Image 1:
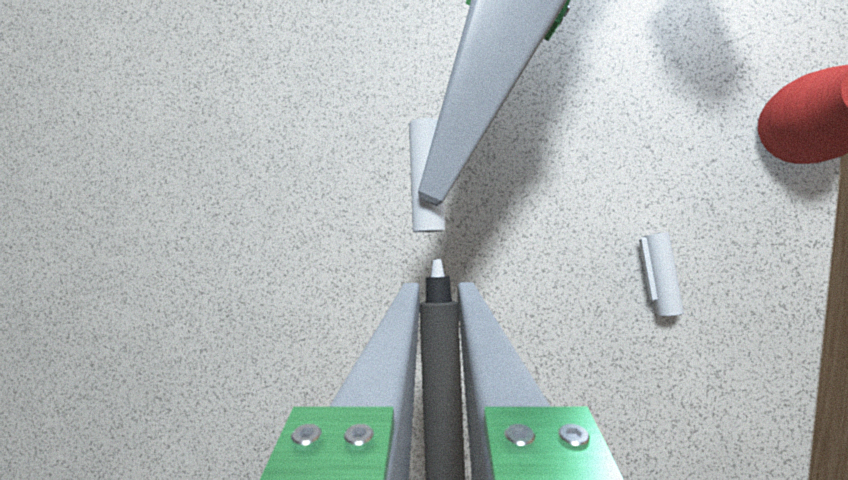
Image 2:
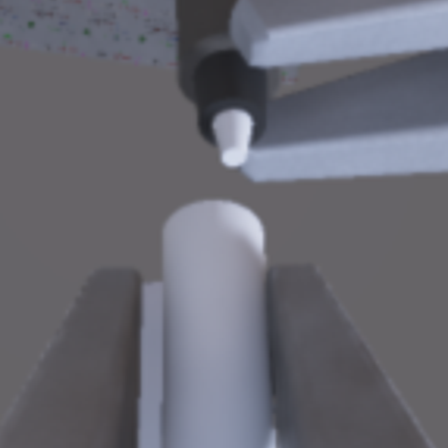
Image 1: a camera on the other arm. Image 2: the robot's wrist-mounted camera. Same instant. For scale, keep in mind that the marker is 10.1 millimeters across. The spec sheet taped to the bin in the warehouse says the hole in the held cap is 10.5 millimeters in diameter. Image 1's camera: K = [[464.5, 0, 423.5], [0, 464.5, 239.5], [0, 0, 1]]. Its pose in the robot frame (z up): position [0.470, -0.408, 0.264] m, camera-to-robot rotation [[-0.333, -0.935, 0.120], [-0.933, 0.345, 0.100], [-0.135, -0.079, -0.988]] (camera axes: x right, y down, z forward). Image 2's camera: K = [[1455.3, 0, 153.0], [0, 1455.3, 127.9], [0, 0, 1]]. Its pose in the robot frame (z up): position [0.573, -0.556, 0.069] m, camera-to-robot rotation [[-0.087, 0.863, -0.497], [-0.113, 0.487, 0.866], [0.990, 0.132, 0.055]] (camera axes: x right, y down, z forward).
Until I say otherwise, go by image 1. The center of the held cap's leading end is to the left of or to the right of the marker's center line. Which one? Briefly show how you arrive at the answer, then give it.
Leading end at (428, 231), marker at (437, 259)
Gap along the axis ≈ 10.9 mm
Pushed straight on, it lands at (429, 260)
Its miss has a component of 7.2 px to the left
Scale that way ≈ 2.64 px/mm
Offset = 7.2 / 2.64 = 2.7 mm
Answer: left
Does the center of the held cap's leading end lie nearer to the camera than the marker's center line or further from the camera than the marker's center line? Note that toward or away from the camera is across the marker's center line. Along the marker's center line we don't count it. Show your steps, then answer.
Image 1: leading end at (428, 231), marker at (437, 259)
Image 2: leading end at (212, 233), marker at (233, 157)
Let g be the gap along the axis, d the offset away from image 1's camera, and s the offset to the right in image 1
s ≈ -2.7 mm
In image 1 it looks 10.9 mm out along the axis: 1.0 g = 10.9
In image 2 it looks -3.1 mm across the axis (right is positive): -1.0 d + 0.09 s = -3.1
Solving: g = 10.9 mm, d = 2.9 mm
Answer: further
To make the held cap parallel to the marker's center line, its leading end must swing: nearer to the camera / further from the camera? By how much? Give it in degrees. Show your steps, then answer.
Leading end at (428, 231)
30 mm back along its center line: (425, 154)
If it were straight, that would be at (425, 154)
The difference has a component of 0.0 px further from the camera
At about 0.59 px/mm, that's 0.0 / 0.59 = 0.0 mm
Its tail end leans asin(0.0 / 30) = 0° that way
Answer: 0°
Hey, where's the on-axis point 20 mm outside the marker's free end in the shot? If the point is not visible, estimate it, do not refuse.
(435, 206)
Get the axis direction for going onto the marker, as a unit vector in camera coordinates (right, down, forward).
[0.04, 1.00, -0.04]
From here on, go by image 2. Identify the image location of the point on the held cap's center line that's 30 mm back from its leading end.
(218, 434)
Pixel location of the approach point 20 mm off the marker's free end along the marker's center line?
(239, 274)
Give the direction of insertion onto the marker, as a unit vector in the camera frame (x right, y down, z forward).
[0.01, -0.68, 0.74]
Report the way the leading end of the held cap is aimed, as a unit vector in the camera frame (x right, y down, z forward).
[0.01, -0.68, 0.74]
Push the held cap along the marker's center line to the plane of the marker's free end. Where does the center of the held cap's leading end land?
(210, 172)
